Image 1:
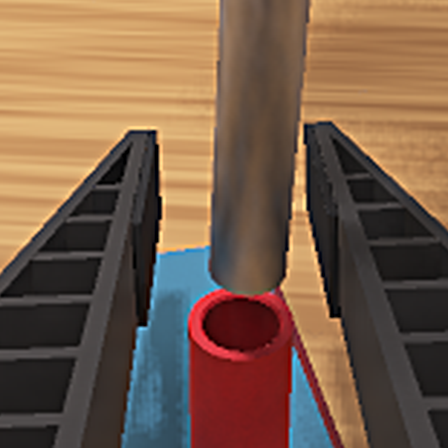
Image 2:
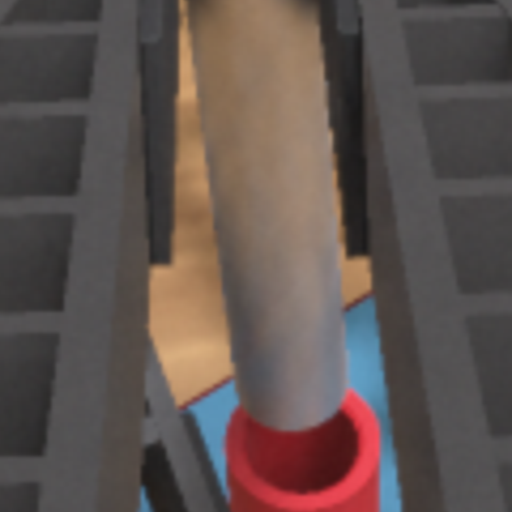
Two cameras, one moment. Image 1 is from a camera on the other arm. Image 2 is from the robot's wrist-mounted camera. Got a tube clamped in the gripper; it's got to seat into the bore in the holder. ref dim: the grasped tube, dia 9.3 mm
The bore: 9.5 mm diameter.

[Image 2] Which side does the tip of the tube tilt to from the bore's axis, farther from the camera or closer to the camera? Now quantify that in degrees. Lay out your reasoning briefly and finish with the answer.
If it were straight, the tube would be seen about 33° from end-on
It's seen about 33° from end-on
Its tail end leans 33 - 33 = 0°
Answer: 0 degrees
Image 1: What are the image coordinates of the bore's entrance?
(241, 321)
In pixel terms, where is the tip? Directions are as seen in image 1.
(247, 268)
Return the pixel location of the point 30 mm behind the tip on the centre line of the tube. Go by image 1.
(261, 55)
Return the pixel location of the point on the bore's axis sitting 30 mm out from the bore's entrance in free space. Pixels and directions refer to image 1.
(243, 119)
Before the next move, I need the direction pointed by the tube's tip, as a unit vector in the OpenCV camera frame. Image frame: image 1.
[-0.04, 0.83, 0.55]
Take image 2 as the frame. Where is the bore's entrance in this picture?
(302, 440)
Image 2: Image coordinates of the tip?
(291, 380)
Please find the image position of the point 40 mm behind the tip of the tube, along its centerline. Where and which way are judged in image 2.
(258, 64)
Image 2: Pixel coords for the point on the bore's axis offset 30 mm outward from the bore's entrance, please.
(296, 222)
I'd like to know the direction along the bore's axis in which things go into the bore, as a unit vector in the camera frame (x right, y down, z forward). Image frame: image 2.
[0.03, 0.73, 0.69]
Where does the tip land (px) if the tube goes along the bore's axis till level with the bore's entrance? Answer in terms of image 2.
(293, 440)
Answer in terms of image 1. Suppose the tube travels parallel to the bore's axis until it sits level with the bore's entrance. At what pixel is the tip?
(246, 323)
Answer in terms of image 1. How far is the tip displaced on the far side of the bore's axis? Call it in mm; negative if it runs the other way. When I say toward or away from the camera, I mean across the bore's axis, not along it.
-0.3
